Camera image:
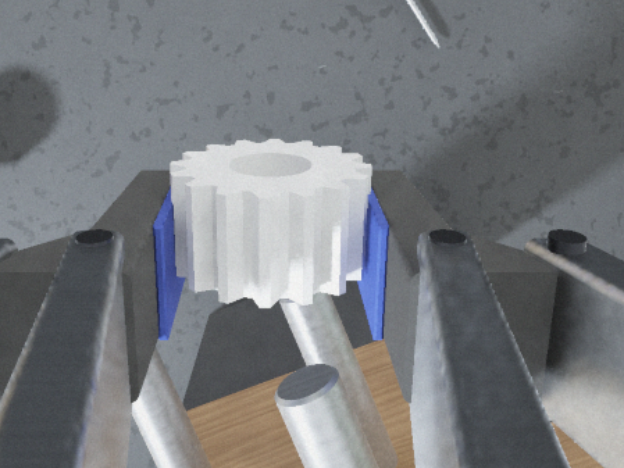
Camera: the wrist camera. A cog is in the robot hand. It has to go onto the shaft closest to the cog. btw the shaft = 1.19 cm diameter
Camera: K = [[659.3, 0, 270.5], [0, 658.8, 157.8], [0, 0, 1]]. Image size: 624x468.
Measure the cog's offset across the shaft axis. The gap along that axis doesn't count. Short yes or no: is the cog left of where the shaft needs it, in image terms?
No

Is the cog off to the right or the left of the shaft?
It's off to the right.

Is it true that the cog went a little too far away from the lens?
Yes

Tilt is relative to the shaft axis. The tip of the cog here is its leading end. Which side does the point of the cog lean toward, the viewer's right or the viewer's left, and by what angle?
The viewer's left, 21°

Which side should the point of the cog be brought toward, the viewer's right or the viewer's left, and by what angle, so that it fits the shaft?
The viewer's right, 21°

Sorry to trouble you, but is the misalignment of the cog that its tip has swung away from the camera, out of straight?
Yes
